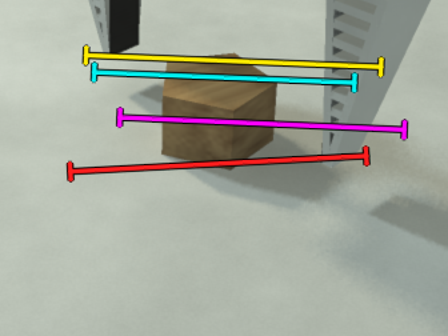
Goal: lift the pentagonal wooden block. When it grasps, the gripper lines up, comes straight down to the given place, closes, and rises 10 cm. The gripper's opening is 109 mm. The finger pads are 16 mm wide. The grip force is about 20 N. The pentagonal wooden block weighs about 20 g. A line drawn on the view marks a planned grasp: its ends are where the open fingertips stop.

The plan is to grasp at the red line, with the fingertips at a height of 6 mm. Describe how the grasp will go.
A finger catches its edge, and pushes it aside.
